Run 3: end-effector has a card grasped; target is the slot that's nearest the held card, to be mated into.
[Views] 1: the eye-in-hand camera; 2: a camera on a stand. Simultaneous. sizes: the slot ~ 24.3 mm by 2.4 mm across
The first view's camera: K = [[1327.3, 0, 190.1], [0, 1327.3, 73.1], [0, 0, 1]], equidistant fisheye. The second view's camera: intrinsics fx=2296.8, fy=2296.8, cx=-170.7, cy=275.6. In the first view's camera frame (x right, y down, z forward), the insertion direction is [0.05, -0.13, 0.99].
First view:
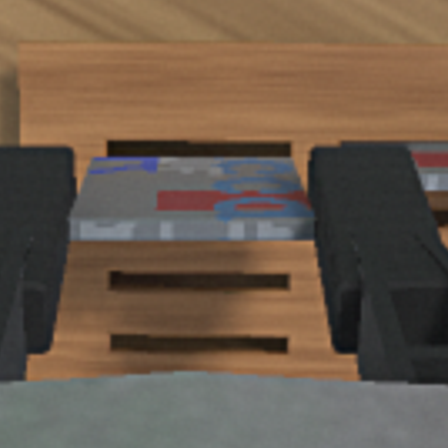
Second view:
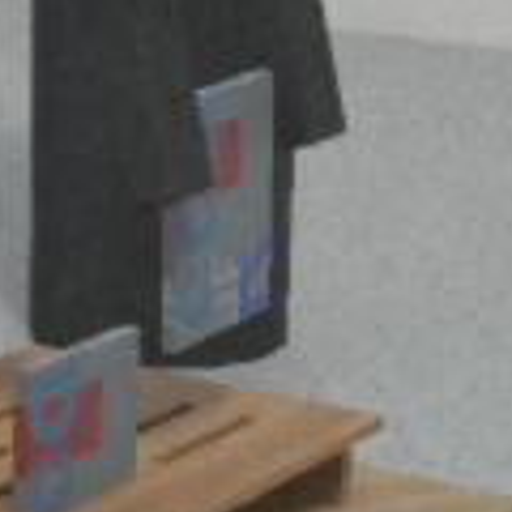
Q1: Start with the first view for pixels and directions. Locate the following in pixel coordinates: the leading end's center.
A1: [191, 165]
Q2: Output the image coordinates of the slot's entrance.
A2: [198, 150]
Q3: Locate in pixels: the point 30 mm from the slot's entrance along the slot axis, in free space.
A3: [185, 202]
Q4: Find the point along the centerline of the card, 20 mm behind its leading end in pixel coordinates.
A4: [191, 202]
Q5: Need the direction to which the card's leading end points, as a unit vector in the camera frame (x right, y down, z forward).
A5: [0.00, -0.13, 0.99]
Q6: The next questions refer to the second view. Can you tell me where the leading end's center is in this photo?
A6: [216, 328]
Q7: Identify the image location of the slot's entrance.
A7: [204, 438]
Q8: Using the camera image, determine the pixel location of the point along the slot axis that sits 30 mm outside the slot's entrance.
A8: [213, 214]
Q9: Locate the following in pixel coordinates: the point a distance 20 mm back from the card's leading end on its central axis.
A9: [218, 178]
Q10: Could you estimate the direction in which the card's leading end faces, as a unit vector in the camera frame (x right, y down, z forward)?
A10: [0.03, 0.96, 0.28]
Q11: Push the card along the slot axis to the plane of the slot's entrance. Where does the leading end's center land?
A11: [212, 439]
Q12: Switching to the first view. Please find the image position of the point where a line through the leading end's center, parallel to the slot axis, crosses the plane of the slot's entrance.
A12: [197, 142]
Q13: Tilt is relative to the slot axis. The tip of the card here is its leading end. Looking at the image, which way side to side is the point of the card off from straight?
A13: Left
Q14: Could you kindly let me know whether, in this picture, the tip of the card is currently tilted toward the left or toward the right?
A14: The tip is tilted toward the left.
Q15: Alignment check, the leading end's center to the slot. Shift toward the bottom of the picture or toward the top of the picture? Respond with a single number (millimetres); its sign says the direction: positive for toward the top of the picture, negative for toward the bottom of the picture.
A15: -1.1
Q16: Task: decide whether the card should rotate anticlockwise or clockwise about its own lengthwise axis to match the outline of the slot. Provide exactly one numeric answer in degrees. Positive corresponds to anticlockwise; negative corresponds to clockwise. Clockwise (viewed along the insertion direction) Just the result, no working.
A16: 0.0
